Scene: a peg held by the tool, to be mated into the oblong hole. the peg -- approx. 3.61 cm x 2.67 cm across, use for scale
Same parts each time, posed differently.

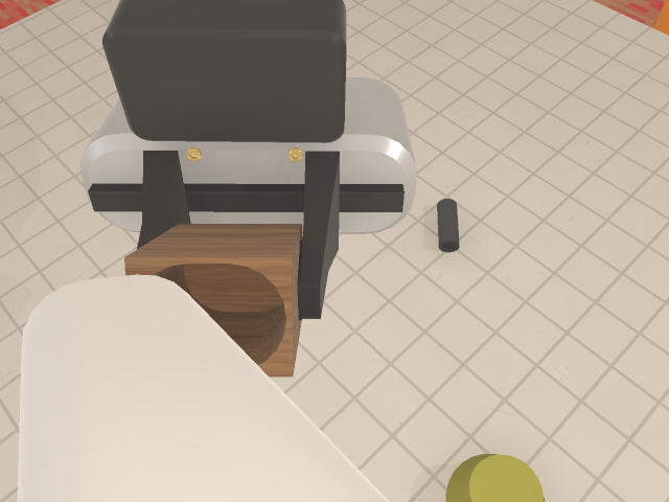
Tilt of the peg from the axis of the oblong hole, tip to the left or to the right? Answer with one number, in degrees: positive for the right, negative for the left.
-27
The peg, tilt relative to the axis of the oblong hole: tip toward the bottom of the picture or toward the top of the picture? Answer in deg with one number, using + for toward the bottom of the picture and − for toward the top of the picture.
0
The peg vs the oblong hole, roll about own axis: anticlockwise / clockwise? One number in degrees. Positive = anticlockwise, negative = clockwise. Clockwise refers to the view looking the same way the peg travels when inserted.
0
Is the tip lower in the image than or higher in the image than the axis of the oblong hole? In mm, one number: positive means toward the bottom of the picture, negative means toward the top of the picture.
-1

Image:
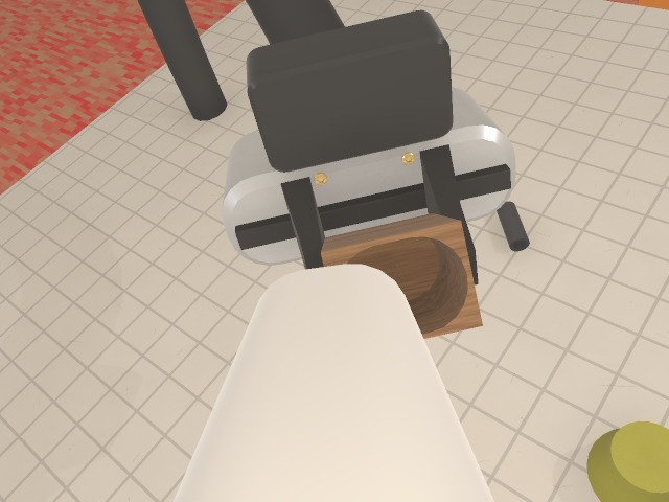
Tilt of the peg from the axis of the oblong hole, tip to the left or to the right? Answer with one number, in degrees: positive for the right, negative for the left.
-1
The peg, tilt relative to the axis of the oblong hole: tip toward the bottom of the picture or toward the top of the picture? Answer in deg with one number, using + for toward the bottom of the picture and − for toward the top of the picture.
-6
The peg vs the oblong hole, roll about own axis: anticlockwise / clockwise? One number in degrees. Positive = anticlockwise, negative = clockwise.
-5
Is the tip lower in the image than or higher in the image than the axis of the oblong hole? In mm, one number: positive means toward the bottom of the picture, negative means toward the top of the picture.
3
